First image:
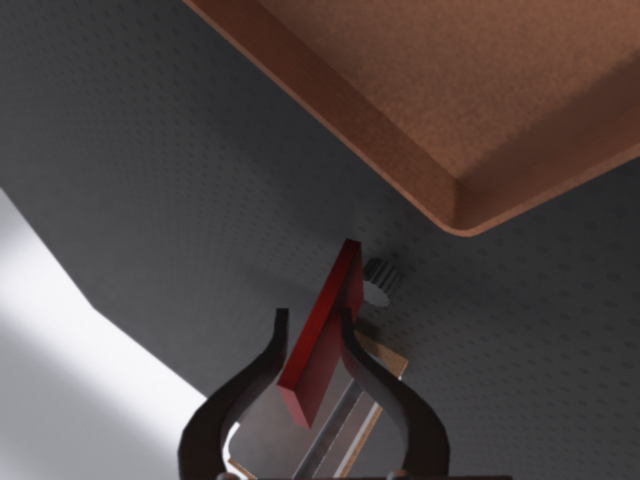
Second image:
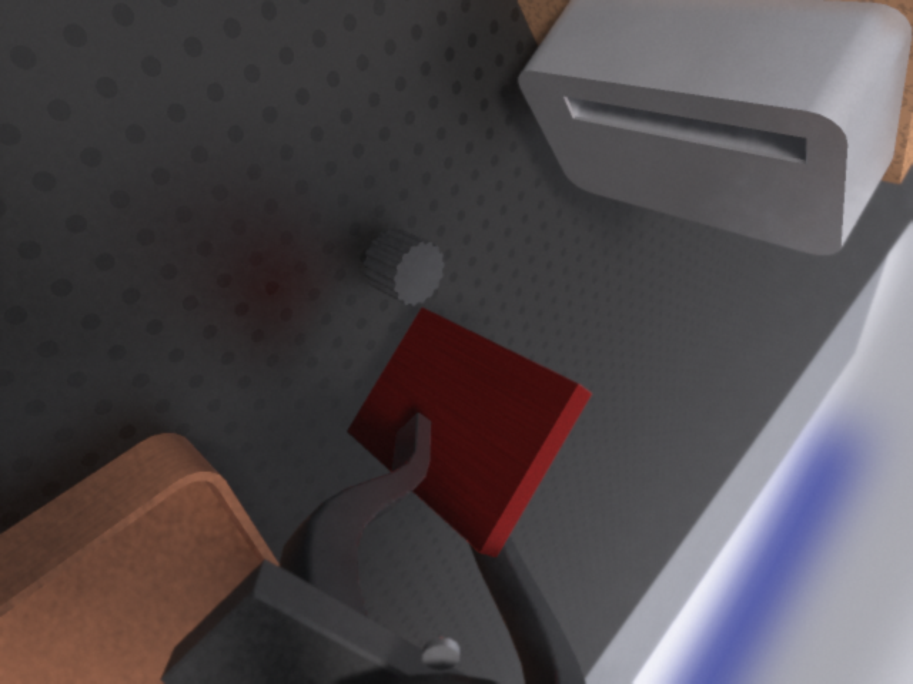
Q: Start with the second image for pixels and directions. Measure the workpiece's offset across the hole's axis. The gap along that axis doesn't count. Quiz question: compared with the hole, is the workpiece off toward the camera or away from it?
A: Away from it
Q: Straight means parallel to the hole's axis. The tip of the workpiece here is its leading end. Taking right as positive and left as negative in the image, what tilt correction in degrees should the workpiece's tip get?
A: 2°
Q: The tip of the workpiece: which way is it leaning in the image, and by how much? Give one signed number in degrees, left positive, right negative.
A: 2°
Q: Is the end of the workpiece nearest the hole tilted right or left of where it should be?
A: left
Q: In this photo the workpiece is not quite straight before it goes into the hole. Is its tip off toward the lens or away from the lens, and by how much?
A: Toward the lens, 4°
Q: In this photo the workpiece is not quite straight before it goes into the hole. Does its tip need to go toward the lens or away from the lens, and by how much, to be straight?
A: Away from the lens, 4°
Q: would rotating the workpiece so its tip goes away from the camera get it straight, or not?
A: yes
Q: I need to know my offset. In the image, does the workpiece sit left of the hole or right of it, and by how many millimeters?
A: Left of it, 8 mm
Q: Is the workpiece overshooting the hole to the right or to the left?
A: left
